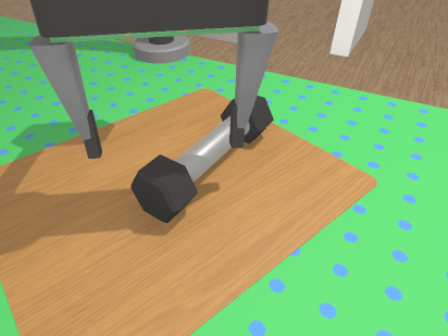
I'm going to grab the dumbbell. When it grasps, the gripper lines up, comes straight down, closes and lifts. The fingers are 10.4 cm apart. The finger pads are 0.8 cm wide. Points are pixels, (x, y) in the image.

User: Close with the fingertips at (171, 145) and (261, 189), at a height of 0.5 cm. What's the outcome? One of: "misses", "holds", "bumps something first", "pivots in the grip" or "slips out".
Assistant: holds
